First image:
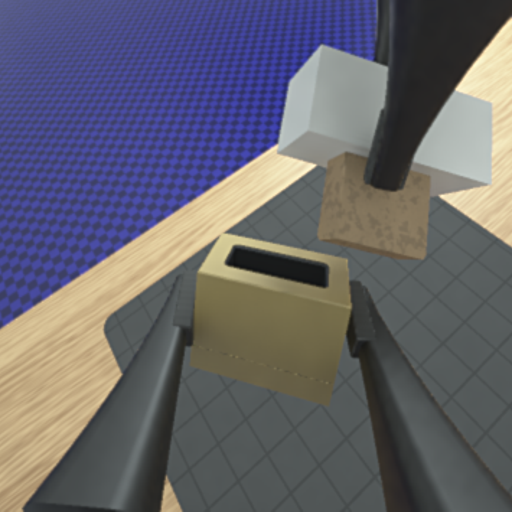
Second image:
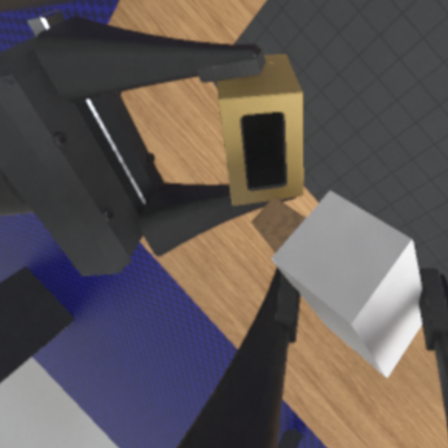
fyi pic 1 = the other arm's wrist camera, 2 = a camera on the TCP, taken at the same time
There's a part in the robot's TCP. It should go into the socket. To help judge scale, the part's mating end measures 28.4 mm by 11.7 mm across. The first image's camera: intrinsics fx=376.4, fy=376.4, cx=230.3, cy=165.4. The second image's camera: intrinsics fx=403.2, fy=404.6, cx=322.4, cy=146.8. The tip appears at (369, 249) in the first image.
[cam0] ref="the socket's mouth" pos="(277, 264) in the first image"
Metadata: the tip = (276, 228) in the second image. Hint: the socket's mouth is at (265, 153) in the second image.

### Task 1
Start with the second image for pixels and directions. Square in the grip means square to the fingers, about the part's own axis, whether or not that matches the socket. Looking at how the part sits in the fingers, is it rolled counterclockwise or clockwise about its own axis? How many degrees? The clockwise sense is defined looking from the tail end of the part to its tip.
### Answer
23.6° counterclockwise
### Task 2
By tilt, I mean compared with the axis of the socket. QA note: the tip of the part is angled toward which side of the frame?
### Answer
Left
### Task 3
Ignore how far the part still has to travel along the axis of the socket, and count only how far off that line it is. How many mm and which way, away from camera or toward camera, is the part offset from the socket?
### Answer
25.3 mm away from the camera.
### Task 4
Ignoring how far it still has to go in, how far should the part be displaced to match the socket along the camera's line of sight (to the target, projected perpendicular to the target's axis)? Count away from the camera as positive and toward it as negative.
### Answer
-25.3 mm
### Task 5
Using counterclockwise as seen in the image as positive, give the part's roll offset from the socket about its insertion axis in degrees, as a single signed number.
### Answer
22.8
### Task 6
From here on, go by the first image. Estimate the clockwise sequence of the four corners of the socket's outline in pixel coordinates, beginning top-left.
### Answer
(235, 244), (326, 264), (326, 287), (225, 264)
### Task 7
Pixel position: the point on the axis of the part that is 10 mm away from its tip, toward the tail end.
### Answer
(373, 215)
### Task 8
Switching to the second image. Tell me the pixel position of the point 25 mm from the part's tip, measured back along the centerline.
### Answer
(328, 267)
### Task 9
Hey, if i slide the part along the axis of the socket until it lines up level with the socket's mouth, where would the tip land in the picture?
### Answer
(272, 209)
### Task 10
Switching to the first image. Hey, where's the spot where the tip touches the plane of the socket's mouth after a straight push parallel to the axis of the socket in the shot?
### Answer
(362, 281)
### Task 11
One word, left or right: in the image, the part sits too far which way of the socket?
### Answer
right
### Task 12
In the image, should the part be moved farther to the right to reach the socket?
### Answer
No
